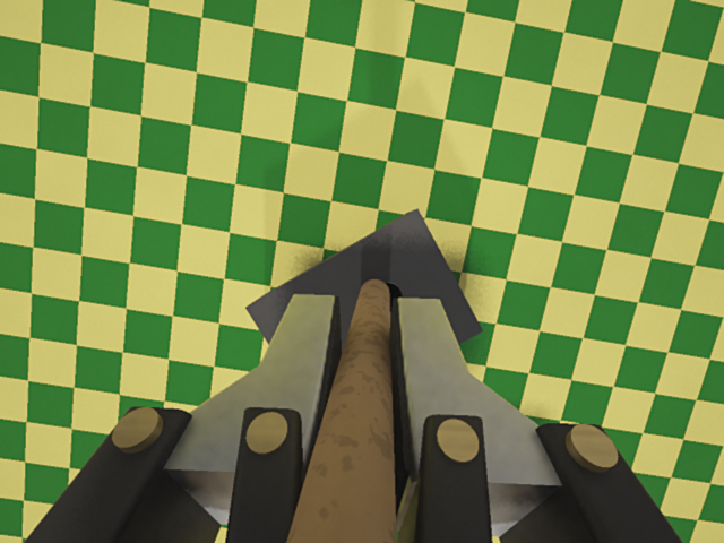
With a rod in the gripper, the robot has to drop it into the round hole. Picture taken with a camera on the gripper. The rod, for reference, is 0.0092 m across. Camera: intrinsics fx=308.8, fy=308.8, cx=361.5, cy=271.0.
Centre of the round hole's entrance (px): (387, 297)
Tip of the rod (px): (374, 293)
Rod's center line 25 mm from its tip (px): (370, 324)
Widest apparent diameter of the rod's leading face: 29 px
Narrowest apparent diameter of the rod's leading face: 28 px
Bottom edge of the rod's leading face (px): (374, 307)
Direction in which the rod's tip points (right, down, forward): [0.08, -0.22, 0.97]
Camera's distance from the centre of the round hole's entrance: 10.0 cm

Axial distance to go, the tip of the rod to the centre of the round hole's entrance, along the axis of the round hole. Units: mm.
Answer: Can't tell exactly from nearly end-on: about 0 to 4 mm. A look from the side would help.
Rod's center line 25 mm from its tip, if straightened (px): (380, 315)
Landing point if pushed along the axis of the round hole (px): (374, 292)

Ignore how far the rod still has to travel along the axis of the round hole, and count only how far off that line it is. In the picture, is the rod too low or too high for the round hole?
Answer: It's too high in the picture.

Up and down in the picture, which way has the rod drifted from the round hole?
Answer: Up

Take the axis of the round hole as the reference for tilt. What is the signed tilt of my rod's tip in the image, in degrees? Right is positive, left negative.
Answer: 5°

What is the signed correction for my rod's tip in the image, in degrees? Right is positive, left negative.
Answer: -5°
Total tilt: 8°
